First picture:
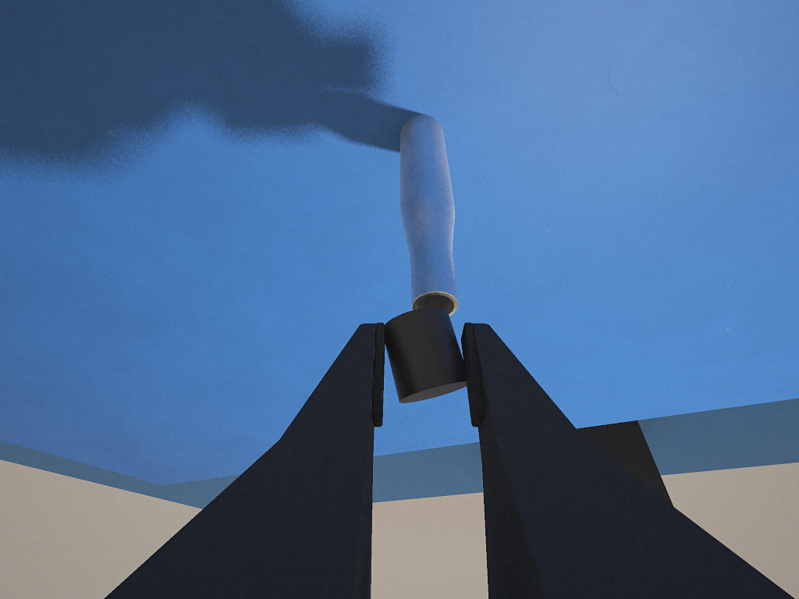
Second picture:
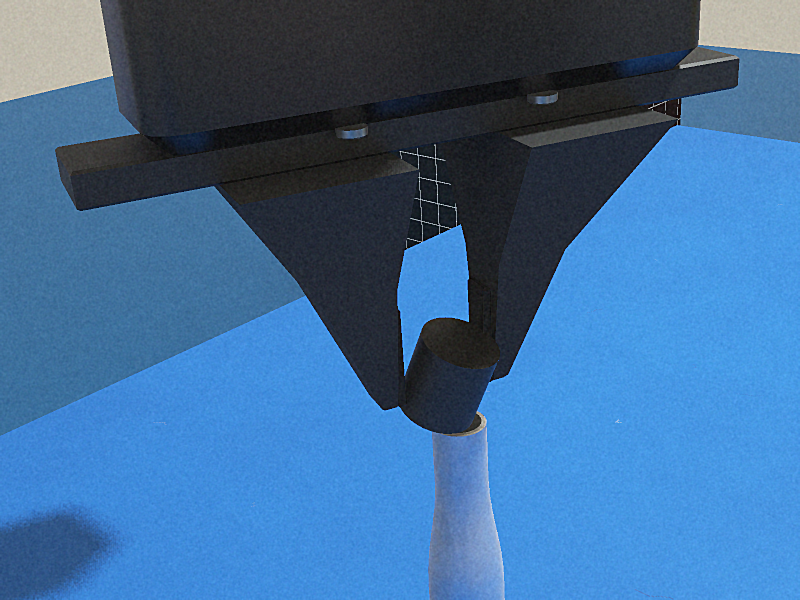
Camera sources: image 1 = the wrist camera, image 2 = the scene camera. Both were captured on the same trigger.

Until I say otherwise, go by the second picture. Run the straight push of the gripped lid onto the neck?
Not yet. Tilt the gripped lid's back end 20 degrees left and 9 degrees to the far side, pivoting on its leading end. Move the gripped lid 4.3 mm right and 1.7 mm to the far side. Then push it straight on.
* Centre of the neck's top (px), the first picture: (435, 307)
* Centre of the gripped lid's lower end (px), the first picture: (414, 321)
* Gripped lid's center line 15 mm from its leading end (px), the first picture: (433, 389)
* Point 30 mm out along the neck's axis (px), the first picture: (445, 441)
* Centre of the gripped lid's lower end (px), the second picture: (435, 407)
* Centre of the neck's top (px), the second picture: (458, 421)
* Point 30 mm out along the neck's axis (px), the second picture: (452, 276)
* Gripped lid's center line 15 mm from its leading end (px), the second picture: (459, 345)
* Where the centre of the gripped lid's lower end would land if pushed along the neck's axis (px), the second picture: (436, 426)
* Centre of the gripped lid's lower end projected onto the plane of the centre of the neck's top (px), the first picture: (414, 306)
